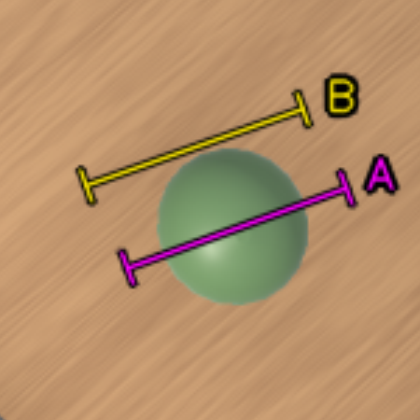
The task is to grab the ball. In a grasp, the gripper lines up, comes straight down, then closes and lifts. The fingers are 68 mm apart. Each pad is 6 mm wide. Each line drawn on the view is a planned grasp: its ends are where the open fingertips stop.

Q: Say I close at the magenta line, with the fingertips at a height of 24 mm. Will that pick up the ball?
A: Yes
